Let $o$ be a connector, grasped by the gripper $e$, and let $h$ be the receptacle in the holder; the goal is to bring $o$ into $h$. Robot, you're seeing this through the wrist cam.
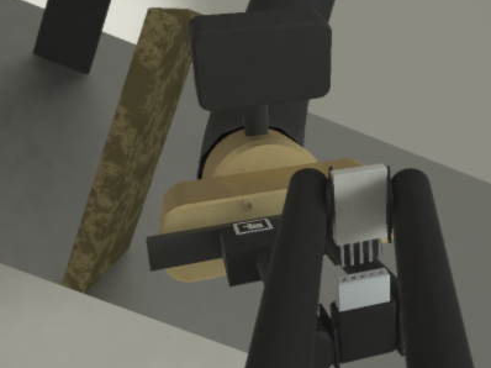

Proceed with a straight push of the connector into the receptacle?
Yes. It's lined up and straight, so push it straight in.

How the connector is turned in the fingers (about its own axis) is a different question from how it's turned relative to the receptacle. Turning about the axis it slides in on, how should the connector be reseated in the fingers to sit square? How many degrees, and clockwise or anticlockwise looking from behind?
17 degrees clockwise

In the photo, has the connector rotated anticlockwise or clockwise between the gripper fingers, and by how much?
It has rotated 17° anticlockwise between the fingers.
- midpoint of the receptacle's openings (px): x=362, y=275
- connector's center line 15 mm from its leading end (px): x=359, y=210
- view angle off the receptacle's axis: 57 degrees
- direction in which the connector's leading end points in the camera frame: [0.04, 0.95, 0.31]
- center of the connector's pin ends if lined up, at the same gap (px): x=361, y=262
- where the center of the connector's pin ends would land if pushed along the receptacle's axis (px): x=361, y=275
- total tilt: 0 degrees
